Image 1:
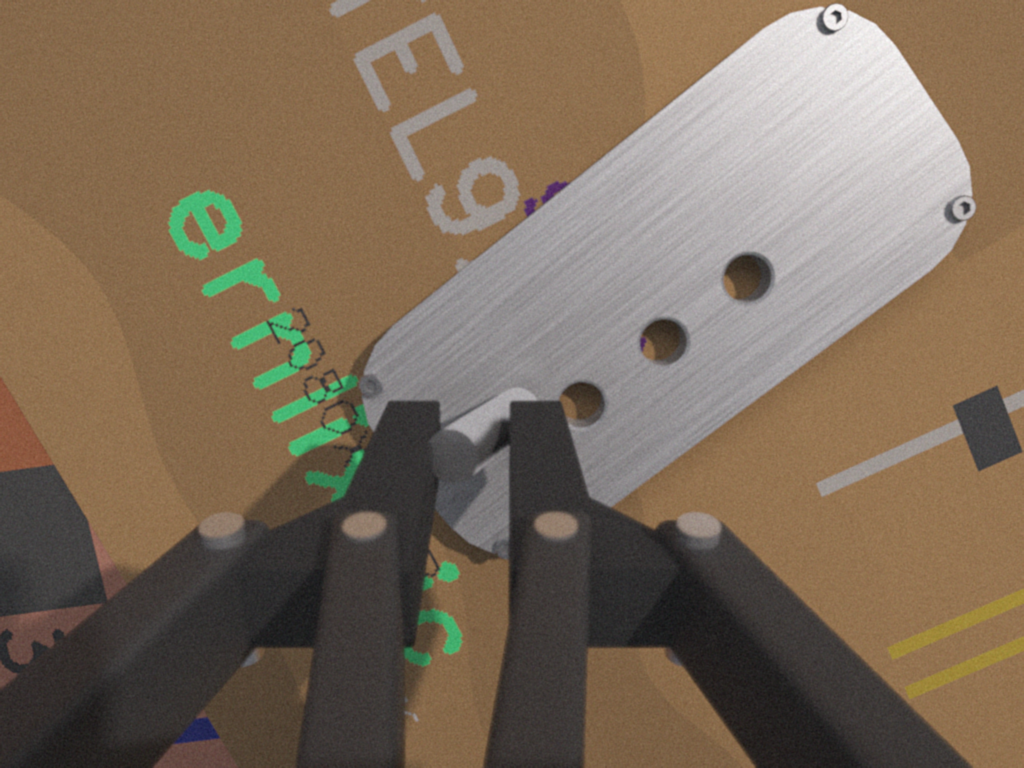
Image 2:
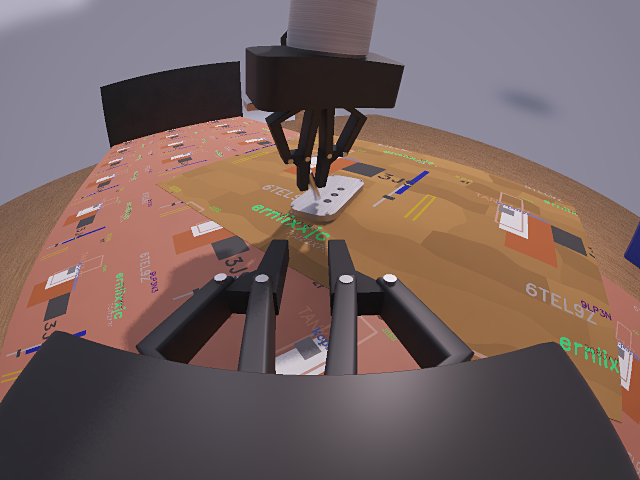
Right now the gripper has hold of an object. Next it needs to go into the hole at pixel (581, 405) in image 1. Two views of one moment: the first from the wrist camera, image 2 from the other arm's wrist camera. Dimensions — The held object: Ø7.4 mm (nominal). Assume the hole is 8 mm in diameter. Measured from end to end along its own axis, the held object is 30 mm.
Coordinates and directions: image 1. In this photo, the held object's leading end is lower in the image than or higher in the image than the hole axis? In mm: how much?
Higher, 0.3 mm
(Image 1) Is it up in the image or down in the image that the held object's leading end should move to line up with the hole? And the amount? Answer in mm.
Down, 0.3 mm
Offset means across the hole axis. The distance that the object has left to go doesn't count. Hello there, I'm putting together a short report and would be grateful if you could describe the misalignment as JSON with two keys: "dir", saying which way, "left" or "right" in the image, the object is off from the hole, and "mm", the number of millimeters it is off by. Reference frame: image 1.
{"dir": "left", "mm": 10.8}
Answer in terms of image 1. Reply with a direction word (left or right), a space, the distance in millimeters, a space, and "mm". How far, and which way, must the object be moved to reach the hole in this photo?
right 10.8 mm
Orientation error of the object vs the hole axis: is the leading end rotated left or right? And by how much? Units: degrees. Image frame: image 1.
Right, 18°
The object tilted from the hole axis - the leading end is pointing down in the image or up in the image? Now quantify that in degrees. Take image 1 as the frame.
0°
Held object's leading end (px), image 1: [518, 409]
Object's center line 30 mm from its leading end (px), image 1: [451, 456]
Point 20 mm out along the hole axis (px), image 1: [593, 433]
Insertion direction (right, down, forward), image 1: [0.00, -0.19, 0.98]
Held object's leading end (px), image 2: [317, 198]
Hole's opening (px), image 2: [327, 200]
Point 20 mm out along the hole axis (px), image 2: [327, 182]
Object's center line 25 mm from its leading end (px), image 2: [309, 176]
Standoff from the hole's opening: 4.6 mm
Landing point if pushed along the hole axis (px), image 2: [317, 202]
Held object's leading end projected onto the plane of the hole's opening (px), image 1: [518, 403]
